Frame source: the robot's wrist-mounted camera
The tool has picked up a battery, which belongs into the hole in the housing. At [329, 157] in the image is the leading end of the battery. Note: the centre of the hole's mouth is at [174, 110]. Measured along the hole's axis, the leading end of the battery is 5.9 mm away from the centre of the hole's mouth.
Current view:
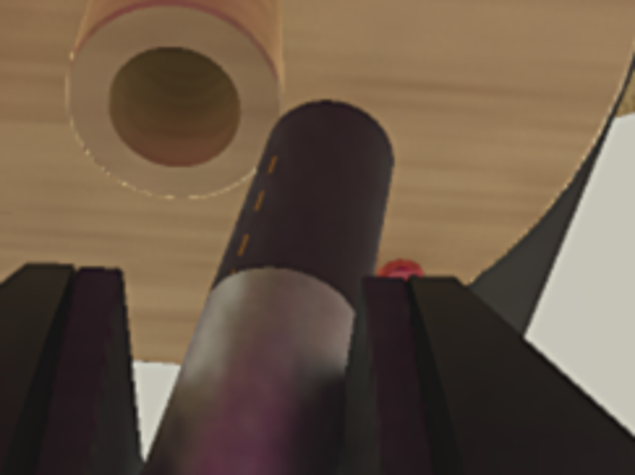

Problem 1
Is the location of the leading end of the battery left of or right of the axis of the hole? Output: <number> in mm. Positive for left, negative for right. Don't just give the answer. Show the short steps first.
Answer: Tip at [329, 157], hole at [174, 110]
Gap along the axis ≈ 5.9 mm
Pushed straight in, it lands at [326, 119]
Its miss has a component of 151.9 px right
Scale that way ≈ 11.69 px/mm
Offset = 151.9 / 11.69 = 13.0 mm
Answer: -13.0
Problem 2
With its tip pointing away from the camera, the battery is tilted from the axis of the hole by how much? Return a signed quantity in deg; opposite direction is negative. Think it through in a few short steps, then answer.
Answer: If it were straight, the battery would be seen about 33° from end-on
It's seen about 32° from end-on
Its rear end leans 33 - 32 = 1° toward the camera, so its tip points away from the camera
Answer: 1
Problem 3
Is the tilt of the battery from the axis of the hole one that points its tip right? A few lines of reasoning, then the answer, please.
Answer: Tip at [329, 157]
30 mm back along its center line: [253, 428]
If it were straight, that would be at [355, 442]
The difference has a component of 102.4 px left
At about 17.21 px/mm, that's 102.4 / 17.21 = 6.0 mm
Its rear end leans asin(6.0 / 30) = 12° that way, so its tip points right
Answer: yes
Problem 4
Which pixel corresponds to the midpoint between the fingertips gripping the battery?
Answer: [239, 377]
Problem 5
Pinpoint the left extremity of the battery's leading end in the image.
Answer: [269, 149]
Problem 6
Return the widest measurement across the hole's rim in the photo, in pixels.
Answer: 134 px
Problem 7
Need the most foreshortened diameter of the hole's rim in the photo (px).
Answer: 119 px
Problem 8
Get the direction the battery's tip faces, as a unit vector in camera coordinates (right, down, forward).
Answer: [0.20, -0.70, 0.68]
